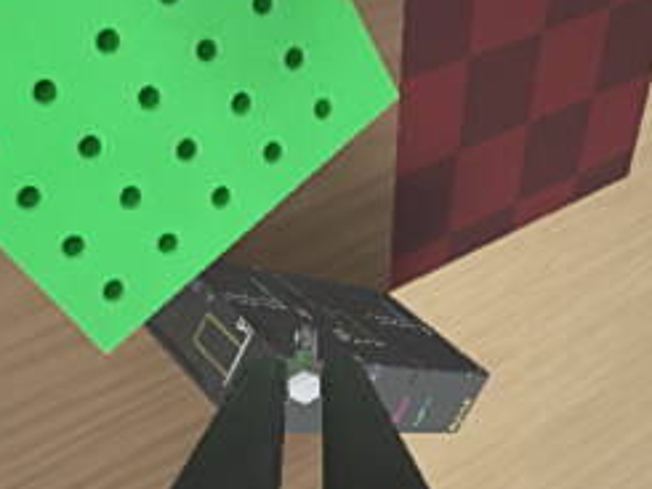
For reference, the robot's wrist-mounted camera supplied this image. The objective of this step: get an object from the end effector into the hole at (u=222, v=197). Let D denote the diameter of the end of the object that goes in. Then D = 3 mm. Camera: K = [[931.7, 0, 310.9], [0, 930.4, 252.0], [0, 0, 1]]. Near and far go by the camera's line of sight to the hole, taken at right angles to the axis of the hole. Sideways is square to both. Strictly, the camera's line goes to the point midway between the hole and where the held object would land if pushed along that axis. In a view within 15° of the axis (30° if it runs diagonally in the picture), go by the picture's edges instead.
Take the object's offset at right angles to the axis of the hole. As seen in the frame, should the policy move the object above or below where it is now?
Above
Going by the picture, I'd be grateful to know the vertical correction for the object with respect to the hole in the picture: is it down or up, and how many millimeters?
Up, 9 mm
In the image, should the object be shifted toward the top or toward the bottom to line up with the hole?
Toward the top
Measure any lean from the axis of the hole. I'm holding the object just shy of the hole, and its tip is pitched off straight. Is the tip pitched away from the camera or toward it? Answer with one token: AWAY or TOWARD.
AWAY
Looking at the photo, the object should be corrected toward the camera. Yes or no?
Yes
